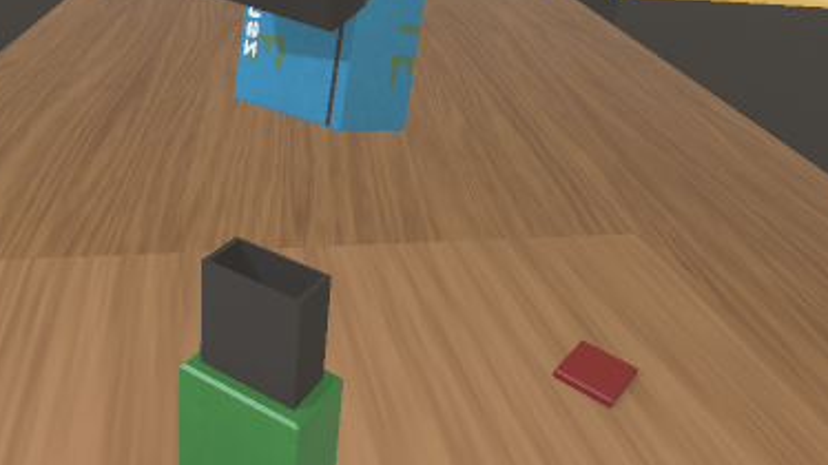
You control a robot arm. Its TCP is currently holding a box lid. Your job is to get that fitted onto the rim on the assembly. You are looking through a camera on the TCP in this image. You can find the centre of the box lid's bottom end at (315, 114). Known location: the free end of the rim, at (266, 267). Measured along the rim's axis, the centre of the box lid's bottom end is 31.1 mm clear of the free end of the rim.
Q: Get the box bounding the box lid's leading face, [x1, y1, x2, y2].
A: [233, 98, 404, 132]
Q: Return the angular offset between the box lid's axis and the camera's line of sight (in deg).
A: 82°
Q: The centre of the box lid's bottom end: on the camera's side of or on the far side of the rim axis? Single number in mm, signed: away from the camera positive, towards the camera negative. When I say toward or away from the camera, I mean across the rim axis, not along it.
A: -10.7
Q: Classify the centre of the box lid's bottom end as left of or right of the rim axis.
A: right
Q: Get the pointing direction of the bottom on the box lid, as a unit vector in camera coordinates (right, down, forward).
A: [-0.14, 0.99, 0.09]
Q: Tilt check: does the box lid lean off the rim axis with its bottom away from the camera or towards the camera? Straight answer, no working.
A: towards
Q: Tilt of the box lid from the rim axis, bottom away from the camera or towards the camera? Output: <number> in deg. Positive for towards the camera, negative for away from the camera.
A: +14
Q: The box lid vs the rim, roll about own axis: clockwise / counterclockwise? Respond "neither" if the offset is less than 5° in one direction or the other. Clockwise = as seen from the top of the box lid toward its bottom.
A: clockwise
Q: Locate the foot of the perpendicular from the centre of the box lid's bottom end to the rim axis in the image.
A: (274, 84)
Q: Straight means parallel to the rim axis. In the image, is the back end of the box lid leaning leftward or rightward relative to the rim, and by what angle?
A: Rightward, 5°
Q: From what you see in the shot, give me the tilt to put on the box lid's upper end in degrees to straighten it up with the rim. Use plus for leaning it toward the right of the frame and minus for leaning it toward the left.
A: -5°
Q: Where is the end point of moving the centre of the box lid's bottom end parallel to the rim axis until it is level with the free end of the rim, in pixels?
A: (302, 311)
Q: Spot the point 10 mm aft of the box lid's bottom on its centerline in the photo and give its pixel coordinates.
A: (326, 39)
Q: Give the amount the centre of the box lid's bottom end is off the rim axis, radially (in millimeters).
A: 12.2 mm
